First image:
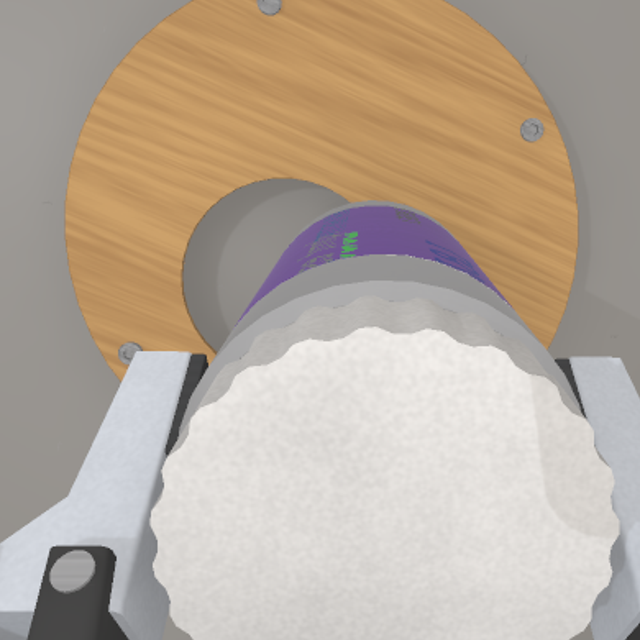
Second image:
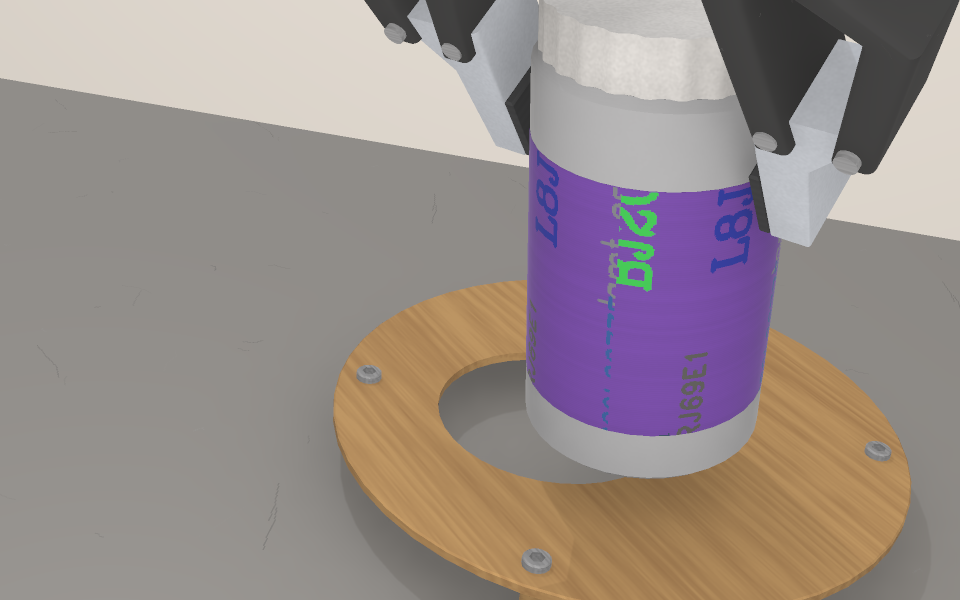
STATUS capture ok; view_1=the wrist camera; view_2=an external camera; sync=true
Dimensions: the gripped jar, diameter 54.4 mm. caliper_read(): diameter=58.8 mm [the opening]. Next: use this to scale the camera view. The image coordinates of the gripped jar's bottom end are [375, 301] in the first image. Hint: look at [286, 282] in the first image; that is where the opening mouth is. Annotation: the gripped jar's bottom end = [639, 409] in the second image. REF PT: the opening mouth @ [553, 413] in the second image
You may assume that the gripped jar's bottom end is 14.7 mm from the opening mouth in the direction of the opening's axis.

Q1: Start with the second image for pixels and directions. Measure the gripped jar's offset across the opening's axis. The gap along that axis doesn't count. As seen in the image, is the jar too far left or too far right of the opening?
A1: Too far right

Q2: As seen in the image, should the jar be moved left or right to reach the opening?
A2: Left

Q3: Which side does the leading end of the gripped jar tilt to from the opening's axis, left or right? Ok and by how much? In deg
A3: 6° right

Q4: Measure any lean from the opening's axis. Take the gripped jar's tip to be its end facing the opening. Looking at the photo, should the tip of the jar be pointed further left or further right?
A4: It should be pointed further left.

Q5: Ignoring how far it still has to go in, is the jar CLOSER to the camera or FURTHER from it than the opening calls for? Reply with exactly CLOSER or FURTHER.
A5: CLOSER

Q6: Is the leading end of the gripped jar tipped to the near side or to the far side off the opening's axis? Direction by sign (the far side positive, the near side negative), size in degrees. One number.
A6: +5

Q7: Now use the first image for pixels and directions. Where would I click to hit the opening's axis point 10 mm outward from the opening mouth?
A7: [283, 286]

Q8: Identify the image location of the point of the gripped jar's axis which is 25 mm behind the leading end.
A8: [376, 330]

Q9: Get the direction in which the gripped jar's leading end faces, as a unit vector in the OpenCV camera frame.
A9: [-0.04, -0.28, 0.96]

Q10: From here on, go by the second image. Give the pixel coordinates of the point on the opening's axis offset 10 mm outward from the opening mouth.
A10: [558, 380]

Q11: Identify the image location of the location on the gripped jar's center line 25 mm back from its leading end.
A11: [646, 321]

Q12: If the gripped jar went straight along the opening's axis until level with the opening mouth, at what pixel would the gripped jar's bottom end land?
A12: [630, 459]

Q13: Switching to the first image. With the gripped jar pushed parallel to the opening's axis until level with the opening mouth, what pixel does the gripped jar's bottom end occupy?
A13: [371, 294]
